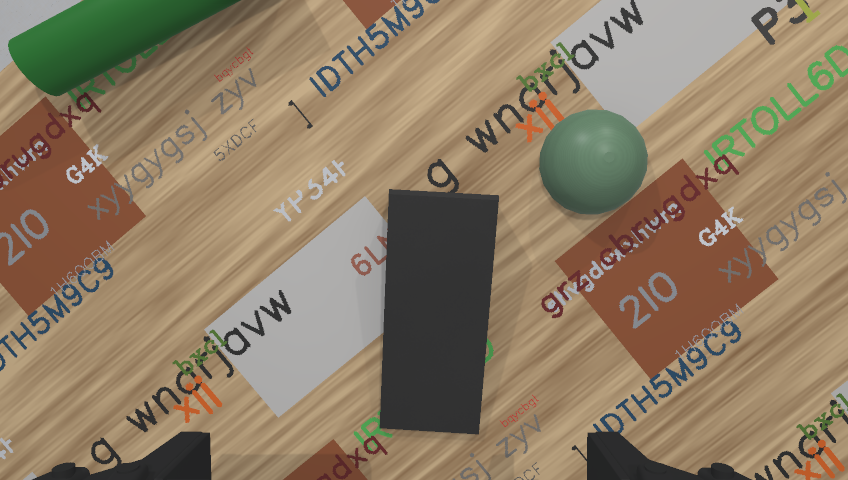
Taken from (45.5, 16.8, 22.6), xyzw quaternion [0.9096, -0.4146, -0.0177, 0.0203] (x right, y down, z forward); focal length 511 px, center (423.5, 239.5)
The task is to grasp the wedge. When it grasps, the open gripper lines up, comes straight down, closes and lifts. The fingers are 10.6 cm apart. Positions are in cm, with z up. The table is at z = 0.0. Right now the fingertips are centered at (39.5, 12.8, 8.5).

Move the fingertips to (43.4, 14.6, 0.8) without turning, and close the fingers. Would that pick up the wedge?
Yes

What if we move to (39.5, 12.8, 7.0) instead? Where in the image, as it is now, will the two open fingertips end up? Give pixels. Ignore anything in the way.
(233, 440) and (571, 440)

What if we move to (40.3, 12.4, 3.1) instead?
(293, 391) and (565, 390)

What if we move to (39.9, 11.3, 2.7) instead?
(310, 412) and (577, 412)
